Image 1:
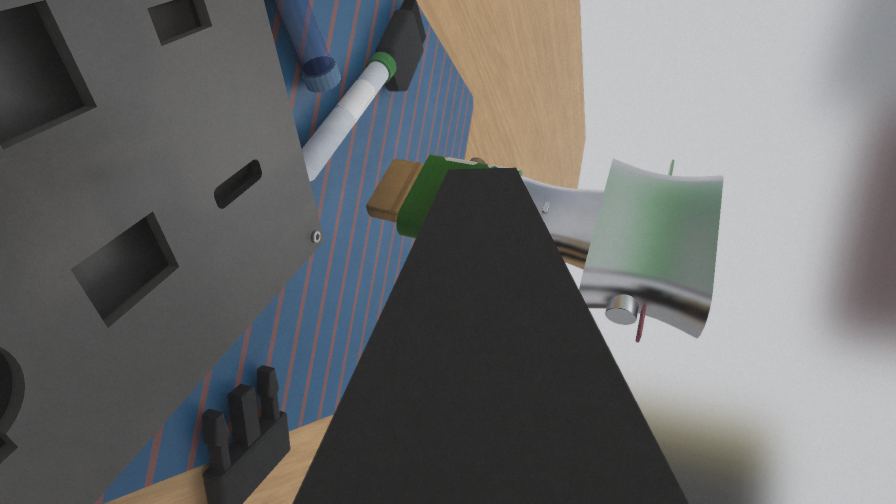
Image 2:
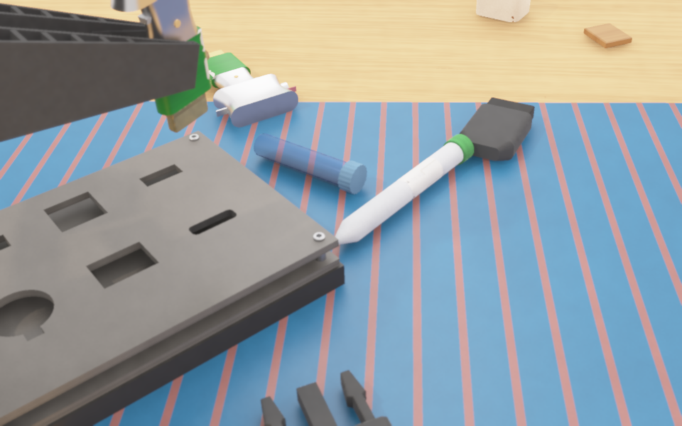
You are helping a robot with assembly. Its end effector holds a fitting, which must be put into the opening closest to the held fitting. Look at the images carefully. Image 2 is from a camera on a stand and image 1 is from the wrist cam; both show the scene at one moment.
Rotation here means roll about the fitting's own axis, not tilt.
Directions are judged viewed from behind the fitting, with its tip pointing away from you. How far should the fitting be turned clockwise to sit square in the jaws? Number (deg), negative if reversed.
16
